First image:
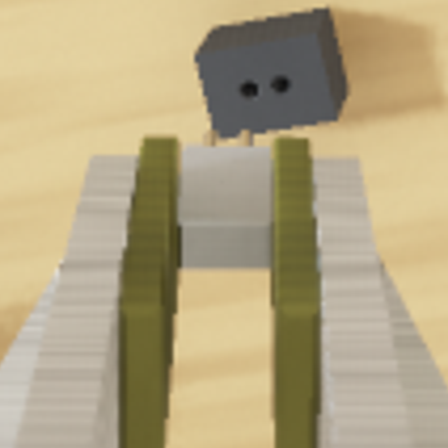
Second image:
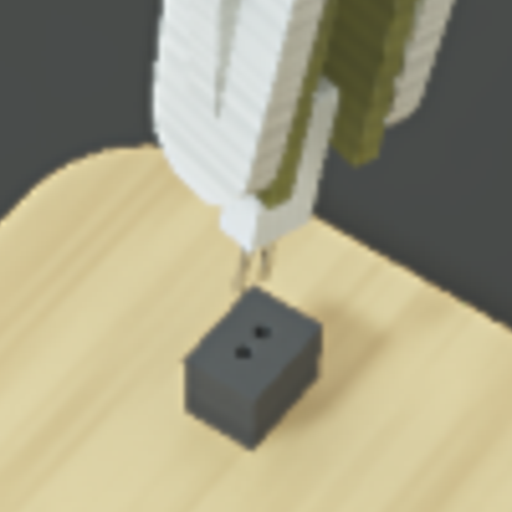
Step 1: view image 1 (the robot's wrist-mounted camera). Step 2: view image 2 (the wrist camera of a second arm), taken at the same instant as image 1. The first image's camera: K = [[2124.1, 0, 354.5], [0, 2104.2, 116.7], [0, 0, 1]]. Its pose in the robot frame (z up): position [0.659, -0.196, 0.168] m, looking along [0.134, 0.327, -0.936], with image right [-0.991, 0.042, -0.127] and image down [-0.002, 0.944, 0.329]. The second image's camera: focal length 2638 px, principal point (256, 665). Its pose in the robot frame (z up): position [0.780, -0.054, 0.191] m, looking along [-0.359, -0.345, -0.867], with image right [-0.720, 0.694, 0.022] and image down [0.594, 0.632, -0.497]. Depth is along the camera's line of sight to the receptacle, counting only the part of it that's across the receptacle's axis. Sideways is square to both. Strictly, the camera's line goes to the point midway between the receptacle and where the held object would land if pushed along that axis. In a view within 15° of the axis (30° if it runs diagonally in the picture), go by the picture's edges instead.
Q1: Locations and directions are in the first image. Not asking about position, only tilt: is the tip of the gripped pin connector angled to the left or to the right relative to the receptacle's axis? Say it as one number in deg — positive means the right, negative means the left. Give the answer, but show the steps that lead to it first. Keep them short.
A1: Tip at (228, 136)
20 mm back along its center line: (224, 245)
If it were straight, that would be at (170, 241)
The difference has a component of 49.2 px to the right
At about 15.71 px/mm, that's 49.2 / 15.71 = 3.1 mm
Its tail end leans asin(3.1 / 20) = 9° that way, so its tip points to the left
Answer: -9

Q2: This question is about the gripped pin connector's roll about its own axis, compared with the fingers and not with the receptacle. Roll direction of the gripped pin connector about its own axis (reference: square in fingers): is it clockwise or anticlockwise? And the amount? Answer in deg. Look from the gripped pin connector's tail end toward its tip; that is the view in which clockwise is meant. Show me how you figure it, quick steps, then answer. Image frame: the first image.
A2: Across its tip, its midline runs from (204, 136) to (252, 136)
Square in the fingers, that would run from (204, 136) to (252, 136)
So it's rolled about 0°
Answer: 0°

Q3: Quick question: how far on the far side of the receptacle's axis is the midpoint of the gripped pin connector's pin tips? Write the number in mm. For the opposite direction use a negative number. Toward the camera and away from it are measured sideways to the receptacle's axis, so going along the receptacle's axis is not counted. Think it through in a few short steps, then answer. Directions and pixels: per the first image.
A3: The first image: tip at (228, 136), receptacle at (265, 88)
The second image: tip at (250, 284), receptacle at (253, 341)
Let g be the gap along the axis, d the offset away from the first image's camera, and s the offset to the right in the first image
s ≈ -0.7 mm
In the first image it looks 4.4 mm out along the axis: 0.36 g + 0.93 d + 0.01 s = 4.4
In the second image it looks 4.4 mm out along the axis: 0.6 g - 0.77 d + 0.22 s = 4.4
Solving: g = 9.1 mm, d = 1.2 mm
Answer: 1.2

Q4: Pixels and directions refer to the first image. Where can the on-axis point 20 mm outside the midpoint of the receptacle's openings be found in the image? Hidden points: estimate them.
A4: (216, 181)

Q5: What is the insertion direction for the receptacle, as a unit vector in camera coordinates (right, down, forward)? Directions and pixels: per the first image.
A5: [0.13, -0.33, 0.94]

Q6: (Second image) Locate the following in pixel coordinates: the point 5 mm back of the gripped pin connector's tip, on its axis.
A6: (260, 239)

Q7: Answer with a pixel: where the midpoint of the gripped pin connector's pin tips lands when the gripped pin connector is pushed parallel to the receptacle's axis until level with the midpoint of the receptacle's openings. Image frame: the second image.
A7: (248, 354)

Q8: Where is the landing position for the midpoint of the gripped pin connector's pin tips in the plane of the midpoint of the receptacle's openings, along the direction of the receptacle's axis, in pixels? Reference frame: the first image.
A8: (250, 96)

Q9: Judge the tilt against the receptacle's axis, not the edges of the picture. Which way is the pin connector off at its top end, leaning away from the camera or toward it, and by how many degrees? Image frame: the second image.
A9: Away from the camera, 6°

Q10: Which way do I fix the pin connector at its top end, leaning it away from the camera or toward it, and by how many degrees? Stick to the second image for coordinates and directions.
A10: Toward the camera, 6°
